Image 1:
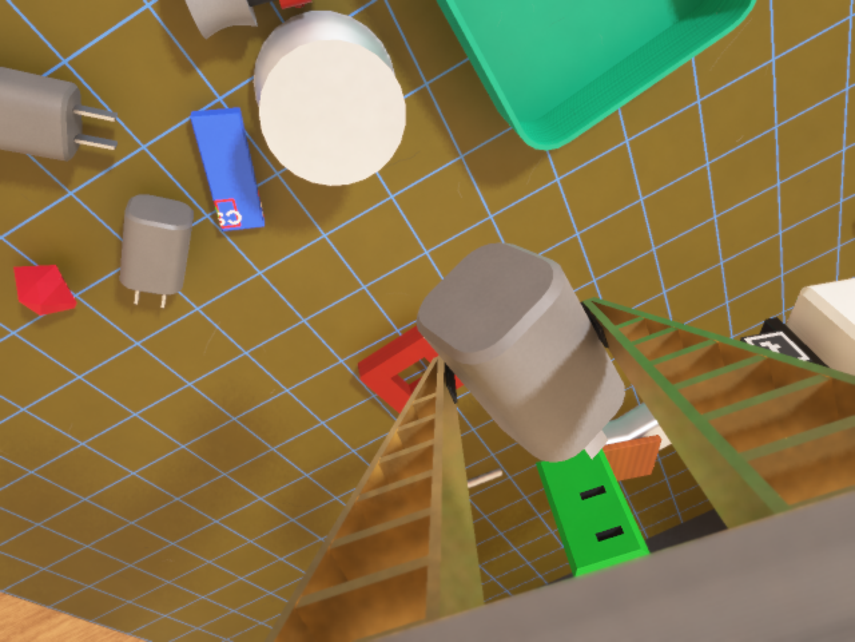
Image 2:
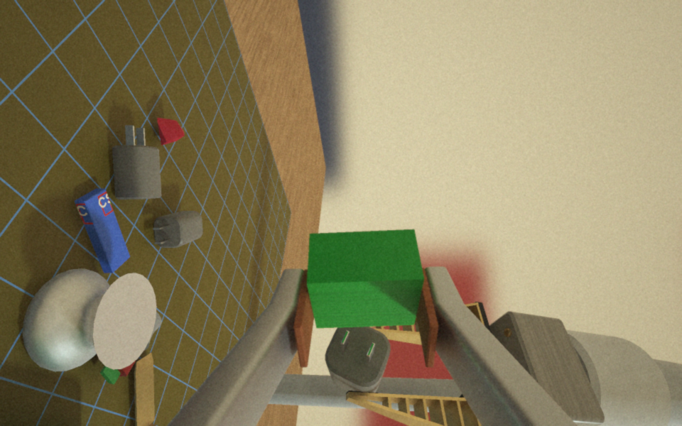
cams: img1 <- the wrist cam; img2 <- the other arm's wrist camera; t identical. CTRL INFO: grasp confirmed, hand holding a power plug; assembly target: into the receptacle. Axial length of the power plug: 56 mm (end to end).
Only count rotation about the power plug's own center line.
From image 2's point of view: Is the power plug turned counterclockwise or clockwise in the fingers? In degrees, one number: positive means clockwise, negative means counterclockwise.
27
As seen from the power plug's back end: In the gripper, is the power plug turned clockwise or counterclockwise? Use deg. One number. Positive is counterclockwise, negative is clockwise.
27
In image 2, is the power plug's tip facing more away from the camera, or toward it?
toward
